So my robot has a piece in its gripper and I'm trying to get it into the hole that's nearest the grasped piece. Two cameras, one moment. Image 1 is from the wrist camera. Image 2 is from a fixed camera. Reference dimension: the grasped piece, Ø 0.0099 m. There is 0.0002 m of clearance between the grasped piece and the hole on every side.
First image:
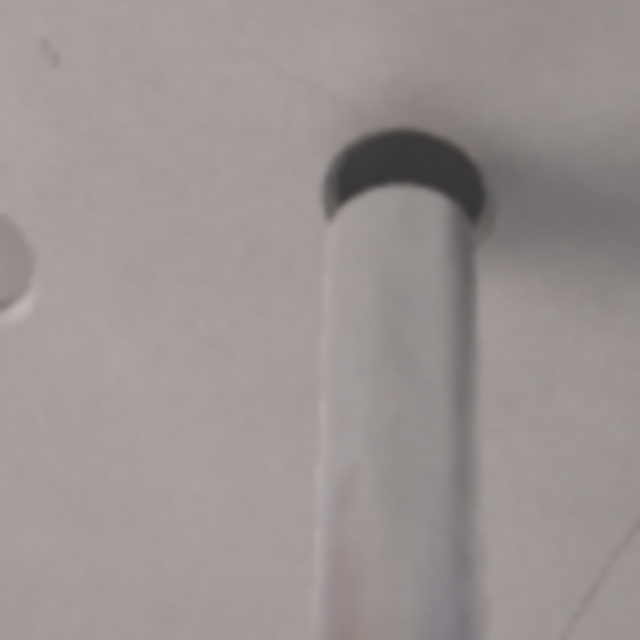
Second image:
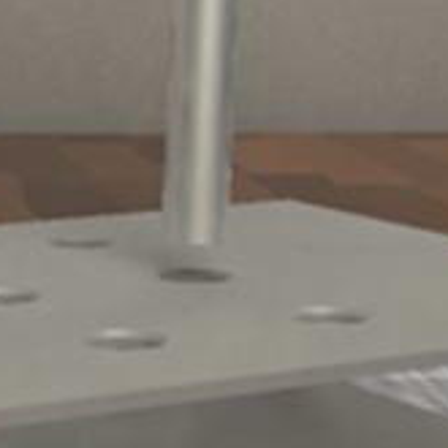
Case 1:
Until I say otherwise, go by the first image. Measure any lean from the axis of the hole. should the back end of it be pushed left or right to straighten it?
left
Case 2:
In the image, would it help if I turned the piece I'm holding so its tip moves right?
Yes
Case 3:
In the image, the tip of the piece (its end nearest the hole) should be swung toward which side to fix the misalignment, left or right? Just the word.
right
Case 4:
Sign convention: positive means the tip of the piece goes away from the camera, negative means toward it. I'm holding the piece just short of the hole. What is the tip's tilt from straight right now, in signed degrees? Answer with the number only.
-4
